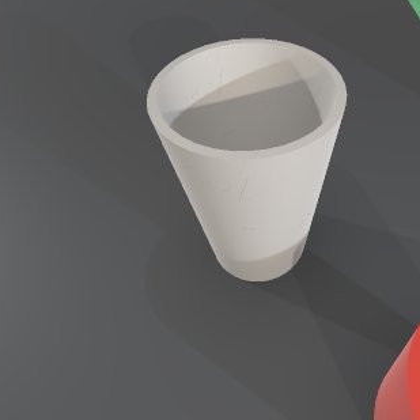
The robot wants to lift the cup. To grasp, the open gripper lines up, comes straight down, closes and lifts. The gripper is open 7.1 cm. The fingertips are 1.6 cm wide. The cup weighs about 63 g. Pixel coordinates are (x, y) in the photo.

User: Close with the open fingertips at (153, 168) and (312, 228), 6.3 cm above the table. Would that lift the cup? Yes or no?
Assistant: Yes
